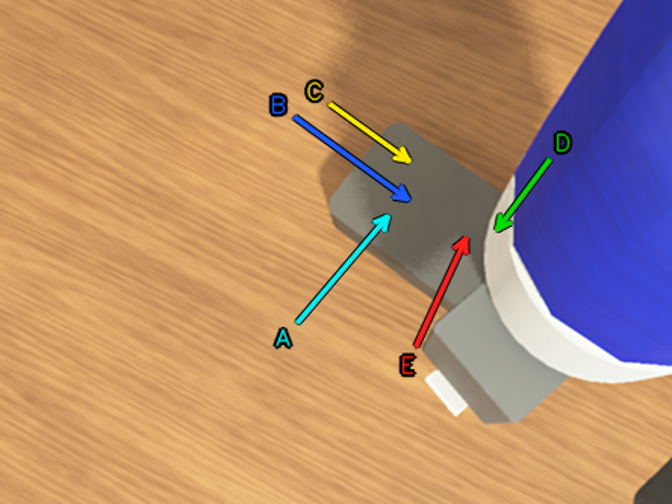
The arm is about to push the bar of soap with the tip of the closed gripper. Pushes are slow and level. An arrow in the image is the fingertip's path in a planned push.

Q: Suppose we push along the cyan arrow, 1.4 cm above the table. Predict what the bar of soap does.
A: It slides, and turns clockwise by about 20° (seen from above).
